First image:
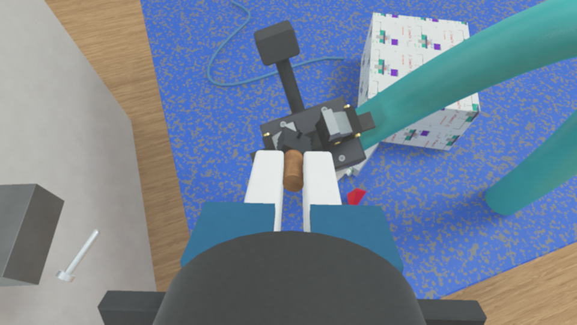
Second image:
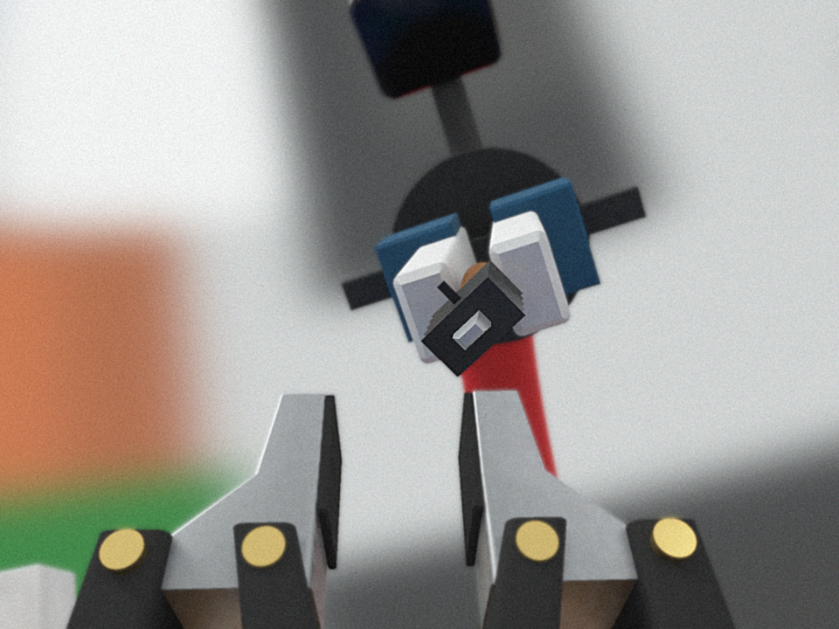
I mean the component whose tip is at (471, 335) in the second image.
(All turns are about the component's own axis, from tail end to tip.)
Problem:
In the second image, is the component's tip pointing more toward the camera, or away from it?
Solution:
toward
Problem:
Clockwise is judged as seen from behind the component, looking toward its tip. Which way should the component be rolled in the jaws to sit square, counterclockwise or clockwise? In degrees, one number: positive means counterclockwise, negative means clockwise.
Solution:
+26
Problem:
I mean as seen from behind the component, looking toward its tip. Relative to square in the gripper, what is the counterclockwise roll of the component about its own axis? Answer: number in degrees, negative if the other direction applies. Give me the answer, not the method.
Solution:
-26
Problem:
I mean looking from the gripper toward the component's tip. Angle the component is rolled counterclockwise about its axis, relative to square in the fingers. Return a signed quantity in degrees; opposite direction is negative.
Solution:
-26
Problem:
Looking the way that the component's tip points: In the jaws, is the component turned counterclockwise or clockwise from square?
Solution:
clockwise
